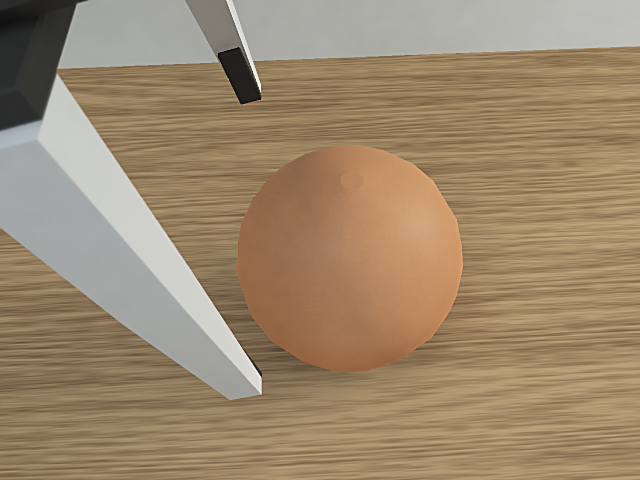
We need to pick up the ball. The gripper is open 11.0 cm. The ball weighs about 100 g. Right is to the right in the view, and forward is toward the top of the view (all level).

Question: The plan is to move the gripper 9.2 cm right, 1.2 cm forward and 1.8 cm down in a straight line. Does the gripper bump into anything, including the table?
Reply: No.
